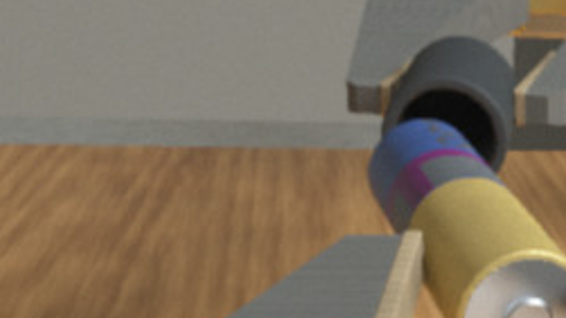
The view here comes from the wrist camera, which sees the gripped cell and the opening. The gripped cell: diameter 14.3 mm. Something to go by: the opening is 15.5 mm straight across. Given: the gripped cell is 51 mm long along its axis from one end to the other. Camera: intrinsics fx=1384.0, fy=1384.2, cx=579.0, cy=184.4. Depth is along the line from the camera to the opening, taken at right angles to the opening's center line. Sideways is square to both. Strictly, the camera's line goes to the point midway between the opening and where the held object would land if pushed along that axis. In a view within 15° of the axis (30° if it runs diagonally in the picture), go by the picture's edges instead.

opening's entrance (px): [444, 139]
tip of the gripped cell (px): [420, 170]
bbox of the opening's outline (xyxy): [393, 90, 494, 186]
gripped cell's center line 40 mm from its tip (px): [499, 281]
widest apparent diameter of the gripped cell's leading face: 107 px
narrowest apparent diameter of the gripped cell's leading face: 99 px
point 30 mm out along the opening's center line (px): [421, 206]
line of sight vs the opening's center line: 18°
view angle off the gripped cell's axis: 21°
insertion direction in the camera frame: [0.01, -0.33, 0.95]
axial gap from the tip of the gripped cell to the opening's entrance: 26.8 mm
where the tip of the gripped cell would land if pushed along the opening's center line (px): [440, 114]
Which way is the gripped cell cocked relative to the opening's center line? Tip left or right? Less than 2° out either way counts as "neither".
left
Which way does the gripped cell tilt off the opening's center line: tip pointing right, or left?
left
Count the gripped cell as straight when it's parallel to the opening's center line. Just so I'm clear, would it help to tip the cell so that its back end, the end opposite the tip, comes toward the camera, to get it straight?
No
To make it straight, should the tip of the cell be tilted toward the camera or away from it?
The tip should be tilted 7° toward the camera.
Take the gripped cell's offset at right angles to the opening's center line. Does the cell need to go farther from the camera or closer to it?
Farther from the camera, by 3.5 mm.
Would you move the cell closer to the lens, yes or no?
No
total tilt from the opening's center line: 19°
